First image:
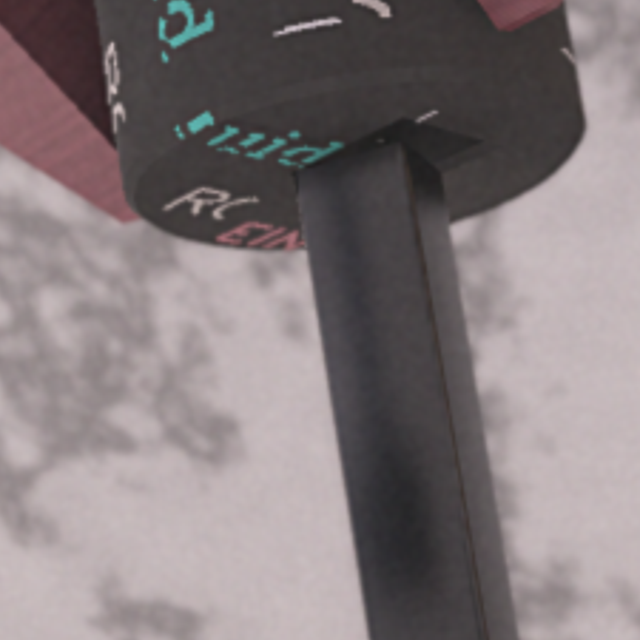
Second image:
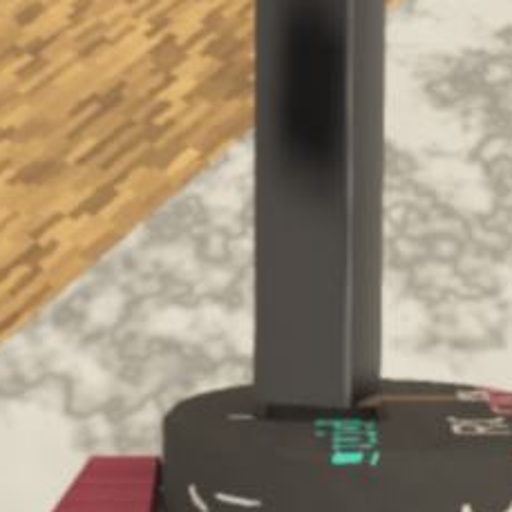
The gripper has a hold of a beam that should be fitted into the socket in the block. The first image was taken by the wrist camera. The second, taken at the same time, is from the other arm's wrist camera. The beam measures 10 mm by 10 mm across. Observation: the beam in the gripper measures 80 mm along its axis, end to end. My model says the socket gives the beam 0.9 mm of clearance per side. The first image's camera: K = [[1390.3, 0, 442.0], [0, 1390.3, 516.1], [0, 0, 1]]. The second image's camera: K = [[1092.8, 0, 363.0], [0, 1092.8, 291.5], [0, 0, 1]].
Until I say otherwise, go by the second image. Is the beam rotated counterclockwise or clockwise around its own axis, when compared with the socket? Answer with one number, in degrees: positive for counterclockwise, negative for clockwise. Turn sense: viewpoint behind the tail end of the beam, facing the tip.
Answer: -21
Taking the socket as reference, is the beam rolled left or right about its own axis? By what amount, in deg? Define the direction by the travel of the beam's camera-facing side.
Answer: left, 21 degrees
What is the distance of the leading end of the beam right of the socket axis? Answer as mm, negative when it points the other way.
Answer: 0
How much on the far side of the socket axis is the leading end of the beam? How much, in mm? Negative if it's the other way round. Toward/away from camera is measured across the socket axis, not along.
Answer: -4
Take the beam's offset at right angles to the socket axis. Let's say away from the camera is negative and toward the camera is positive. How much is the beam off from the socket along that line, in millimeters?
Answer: +4 mm
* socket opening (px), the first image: (397, 160)
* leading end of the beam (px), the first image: (369, 173)
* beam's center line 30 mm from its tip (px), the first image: (426, 523)
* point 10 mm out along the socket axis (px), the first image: (415, 271)
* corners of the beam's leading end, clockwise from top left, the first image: (290, 173), (403, 140), (443, 174), (338, 203)
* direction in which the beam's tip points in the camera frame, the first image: [-0.16, -0.98, 0.09]
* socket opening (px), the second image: (320, 408)
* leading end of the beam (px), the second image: (318, 396)
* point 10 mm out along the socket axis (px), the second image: (321, 310)
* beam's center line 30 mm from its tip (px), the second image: (321, 86)
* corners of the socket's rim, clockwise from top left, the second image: (267, 397), (376, 398), (380, 419), (259, 419)
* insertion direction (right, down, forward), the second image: [-0.01, 1.00, 0.08]
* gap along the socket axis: 2 mm
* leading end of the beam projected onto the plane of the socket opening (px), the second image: (318, 416)
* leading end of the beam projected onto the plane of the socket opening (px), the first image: (365, 150)
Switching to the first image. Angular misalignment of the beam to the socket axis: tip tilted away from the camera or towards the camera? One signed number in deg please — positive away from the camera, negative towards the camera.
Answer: 0
